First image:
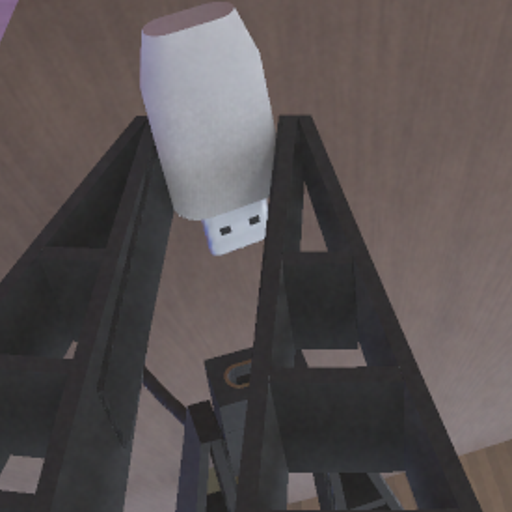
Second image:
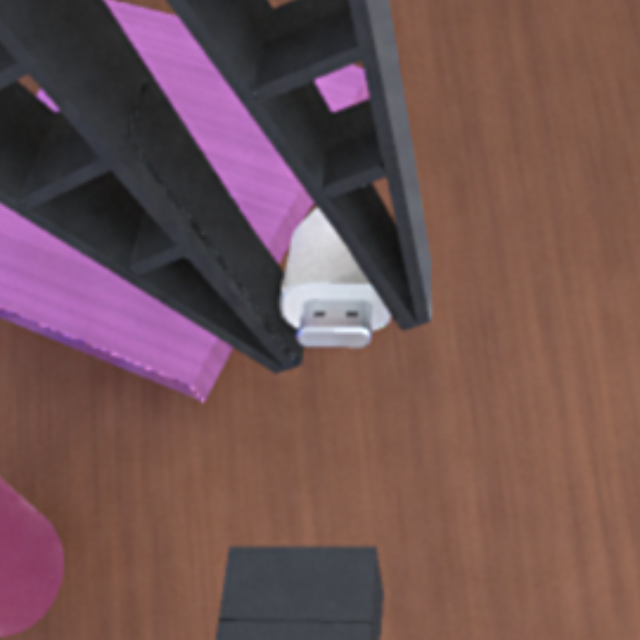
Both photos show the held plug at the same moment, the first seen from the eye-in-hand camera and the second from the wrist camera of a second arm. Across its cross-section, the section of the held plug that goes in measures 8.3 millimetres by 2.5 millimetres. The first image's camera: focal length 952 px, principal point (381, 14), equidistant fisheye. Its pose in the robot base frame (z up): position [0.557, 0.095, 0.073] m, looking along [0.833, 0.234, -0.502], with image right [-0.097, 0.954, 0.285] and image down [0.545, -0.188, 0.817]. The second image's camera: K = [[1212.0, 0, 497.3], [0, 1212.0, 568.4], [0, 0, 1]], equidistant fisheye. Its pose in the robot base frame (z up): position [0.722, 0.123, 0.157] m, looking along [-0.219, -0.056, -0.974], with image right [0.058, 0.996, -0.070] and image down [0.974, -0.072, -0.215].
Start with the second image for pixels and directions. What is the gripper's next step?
Swing the held plug's back end 16° toward the camera, pivoting on its tip. Turn it 4° clockwise, as seen from its back end. Then push it straight in.
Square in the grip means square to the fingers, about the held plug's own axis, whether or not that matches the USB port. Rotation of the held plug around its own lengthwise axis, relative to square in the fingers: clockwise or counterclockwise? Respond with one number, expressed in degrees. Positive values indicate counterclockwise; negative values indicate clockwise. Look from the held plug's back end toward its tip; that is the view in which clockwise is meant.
+26
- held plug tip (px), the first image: (242, 242)
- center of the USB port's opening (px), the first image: (258, 370)
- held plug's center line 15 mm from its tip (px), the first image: (216, 137)
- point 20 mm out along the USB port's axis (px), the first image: (248, 290)
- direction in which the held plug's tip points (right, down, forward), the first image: [0.13, 0.90, 0.41]
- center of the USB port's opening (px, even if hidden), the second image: (308, 569)
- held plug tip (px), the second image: (333, 338)
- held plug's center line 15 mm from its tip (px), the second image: (341, 275)
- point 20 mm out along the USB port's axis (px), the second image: (326, 410)
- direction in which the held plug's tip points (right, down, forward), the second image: [0.05, 0.67, -0.74]
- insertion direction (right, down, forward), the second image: [-0.01, 0.85, -0.53]
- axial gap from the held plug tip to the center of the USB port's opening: 30 mm
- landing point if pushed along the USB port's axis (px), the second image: (306, 568)
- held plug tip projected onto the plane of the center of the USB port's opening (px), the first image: (257, 371)
